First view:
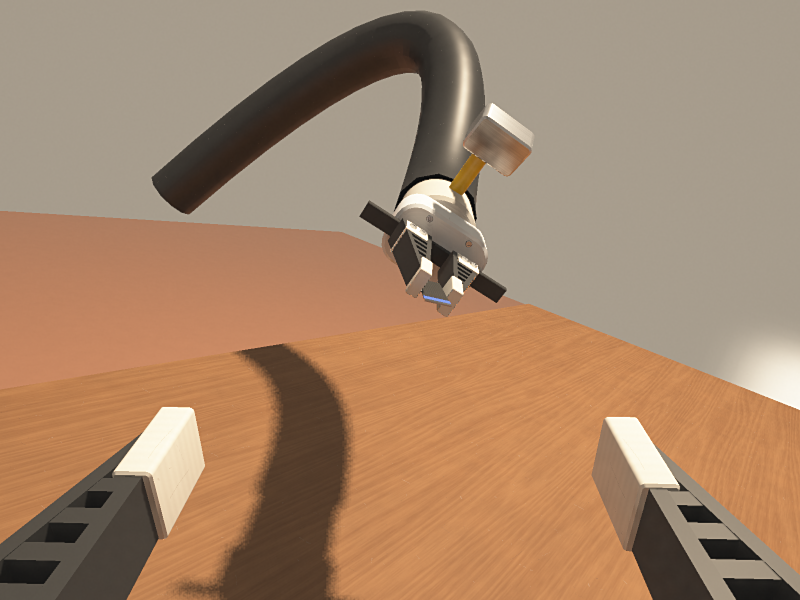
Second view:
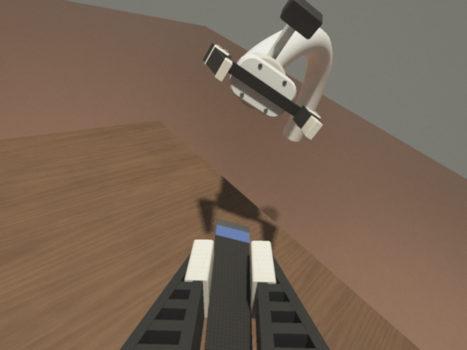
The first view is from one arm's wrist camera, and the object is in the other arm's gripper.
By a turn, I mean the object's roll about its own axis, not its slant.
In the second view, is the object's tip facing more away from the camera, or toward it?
away
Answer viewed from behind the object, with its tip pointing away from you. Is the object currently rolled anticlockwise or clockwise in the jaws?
clockwise
